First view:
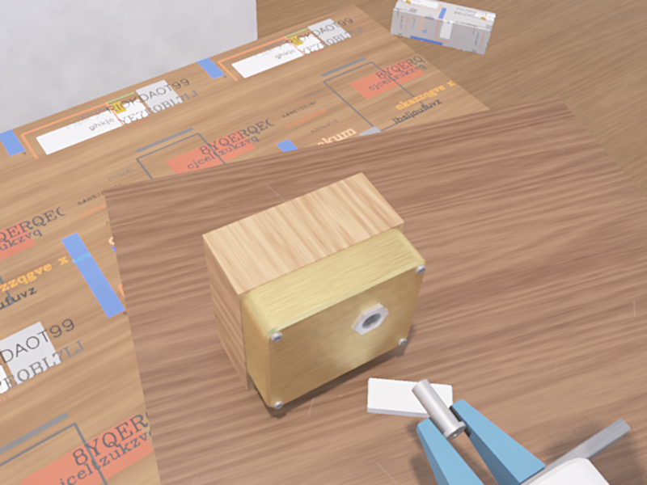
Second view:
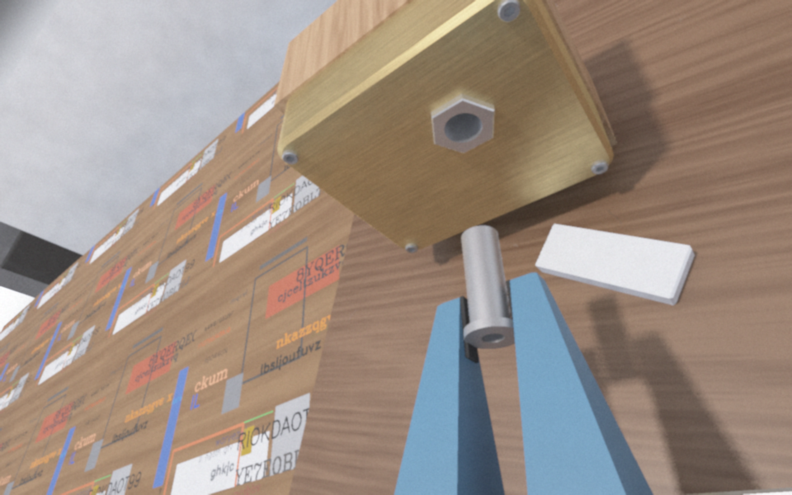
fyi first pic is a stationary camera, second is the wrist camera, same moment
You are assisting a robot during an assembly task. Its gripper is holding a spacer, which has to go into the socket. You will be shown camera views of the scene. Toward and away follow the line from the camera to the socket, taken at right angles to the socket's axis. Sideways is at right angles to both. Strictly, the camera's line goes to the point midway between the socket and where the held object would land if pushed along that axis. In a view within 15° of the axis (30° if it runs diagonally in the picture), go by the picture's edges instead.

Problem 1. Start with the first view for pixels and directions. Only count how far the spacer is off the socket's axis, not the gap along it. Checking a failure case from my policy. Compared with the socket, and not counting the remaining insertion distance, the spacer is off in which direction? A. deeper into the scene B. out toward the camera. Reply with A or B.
A
